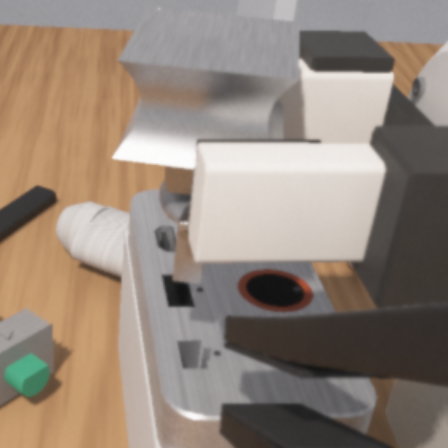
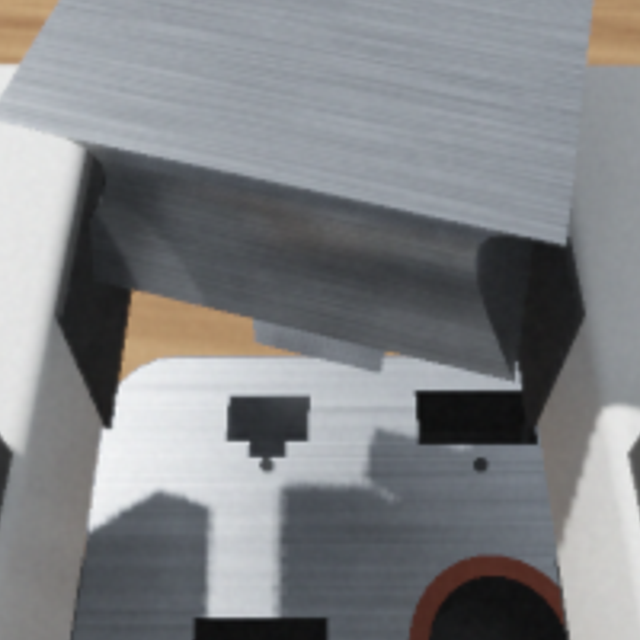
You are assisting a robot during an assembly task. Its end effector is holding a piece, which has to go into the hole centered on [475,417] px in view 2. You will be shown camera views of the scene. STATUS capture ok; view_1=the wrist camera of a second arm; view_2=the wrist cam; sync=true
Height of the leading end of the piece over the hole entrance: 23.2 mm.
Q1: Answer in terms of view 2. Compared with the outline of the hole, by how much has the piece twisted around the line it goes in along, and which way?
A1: Clockwise, 15°.

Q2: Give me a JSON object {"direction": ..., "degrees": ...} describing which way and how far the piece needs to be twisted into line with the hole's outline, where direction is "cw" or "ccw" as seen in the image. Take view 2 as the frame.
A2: {"direction": "ccw", "degrees": 15}

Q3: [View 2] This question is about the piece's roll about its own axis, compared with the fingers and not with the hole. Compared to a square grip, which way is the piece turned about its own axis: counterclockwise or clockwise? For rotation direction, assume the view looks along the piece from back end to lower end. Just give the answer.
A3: Clockwise
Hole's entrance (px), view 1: [177, 290]
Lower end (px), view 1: [189, 266]
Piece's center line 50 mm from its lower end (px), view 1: [210, 81]
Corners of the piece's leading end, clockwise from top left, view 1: [180, 249], [205, 252], [199, 284], [173, 280]
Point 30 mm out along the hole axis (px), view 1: [186, 202]
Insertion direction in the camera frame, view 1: [-0.04, 0.83, 0.56]
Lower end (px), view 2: [324, 334]
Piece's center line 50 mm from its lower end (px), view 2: [326, 75]
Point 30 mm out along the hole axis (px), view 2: [506, 321]
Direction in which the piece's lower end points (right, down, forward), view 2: [0.00, 0.64, 0.77]
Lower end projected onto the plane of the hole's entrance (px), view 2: [324, 406]
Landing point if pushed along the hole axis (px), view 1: [182, 335]
